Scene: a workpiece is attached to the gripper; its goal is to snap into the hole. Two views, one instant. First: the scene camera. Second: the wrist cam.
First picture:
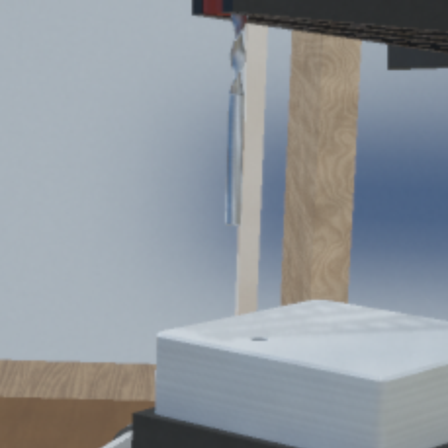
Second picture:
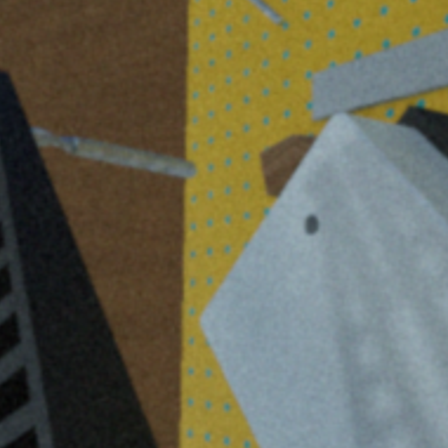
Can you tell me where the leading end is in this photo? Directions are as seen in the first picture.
(232, 225)
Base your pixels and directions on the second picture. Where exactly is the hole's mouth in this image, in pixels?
(311, 224)
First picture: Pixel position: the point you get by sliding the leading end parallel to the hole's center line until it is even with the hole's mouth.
(228, 342)
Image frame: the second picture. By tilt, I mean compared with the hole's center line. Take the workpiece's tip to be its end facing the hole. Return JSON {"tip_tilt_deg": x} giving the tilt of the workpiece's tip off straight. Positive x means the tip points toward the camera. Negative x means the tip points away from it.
{"tip_tilt_deg": -7}
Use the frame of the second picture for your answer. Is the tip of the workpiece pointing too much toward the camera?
No
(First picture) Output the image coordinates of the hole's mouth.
(259, 339)
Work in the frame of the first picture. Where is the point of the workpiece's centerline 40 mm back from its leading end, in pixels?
(238, 23)
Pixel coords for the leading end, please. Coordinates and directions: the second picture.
(191, 170)
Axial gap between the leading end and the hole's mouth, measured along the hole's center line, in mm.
24.3 mm
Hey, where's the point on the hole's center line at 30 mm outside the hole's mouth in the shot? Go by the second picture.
(172, 200)
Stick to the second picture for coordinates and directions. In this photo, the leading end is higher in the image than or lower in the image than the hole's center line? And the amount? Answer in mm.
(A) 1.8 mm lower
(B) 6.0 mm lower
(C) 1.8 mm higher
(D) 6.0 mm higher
D
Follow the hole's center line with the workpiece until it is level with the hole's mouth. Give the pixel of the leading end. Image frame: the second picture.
(299, 190)
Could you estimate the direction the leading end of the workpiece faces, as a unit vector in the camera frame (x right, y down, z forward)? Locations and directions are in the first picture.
[-0.03, 0.99, 0.16]
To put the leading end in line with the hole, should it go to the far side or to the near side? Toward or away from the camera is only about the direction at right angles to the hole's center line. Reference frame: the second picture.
near side
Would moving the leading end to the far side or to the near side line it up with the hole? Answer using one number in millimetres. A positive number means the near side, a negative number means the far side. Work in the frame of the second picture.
4.7
